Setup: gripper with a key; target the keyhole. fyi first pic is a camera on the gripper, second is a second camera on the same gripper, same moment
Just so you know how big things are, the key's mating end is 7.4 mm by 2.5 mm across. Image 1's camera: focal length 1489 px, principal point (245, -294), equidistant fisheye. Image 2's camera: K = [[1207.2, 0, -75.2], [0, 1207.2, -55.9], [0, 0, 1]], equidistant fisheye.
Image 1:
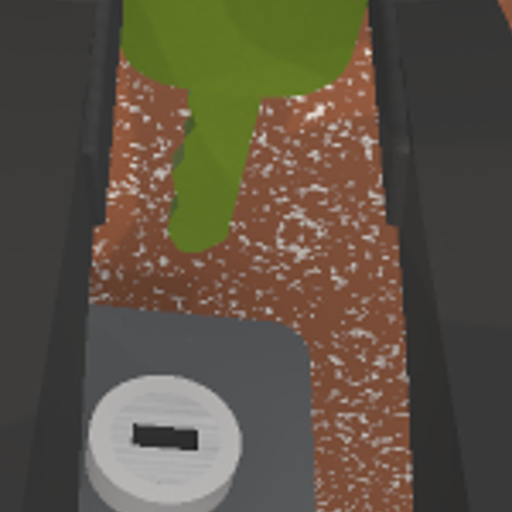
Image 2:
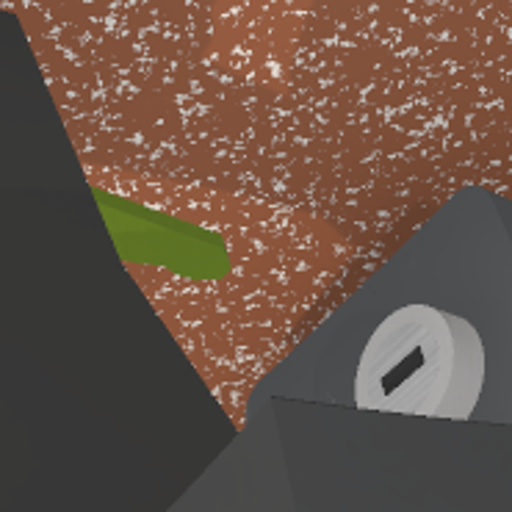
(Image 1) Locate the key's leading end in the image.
(189, 243)

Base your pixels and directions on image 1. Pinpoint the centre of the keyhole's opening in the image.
(165, 437)

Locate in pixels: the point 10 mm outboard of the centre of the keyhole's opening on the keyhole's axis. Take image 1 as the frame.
(175, 396)

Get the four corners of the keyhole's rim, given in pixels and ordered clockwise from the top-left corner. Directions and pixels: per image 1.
(132, 423), (198, 429), (198, 451), (131, 445)

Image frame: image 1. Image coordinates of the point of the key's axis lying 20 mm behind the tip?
(214, 128)

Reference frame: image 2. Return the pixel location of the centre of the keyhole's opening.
(402, 371)

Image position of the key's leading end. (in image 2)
(224, 266)

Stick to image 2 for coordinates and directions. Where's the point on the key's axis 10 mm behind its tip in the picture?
(160, 243)

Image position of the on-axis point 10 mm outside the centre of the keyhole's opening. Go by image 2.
(348, 354)

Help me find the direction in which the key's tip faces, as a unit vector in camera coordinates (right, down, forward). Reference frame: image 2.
[0.89, 0.39, 0.25]

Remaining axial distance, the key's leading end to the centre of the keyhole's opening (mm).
28 mm

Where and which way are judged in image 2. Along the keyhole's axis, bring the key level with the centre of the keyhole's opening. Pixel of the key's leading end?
(381, 320)

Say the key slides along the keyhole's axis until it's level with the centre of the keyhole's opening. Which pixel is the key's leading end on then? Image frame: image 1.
(161, 373)

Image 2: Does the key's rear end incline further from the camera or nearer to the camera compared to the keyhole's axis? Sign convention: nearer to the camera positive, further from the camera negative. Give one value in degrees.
1

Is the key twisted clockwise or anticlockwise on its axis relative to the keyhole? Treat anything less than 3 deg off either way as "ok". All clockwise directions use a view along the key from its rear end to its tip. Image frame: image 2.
ok

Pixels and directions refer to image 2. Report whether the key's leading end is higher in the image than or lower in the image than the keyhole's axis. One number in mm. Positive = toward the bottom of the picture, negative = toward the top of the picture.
-6

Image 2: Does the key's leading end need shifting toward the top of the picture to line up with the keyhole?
no

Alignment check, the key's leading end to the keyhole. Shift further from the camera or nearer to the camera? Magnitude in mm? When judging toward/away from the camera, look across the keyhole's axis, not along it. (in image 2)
nearer, 8 mm
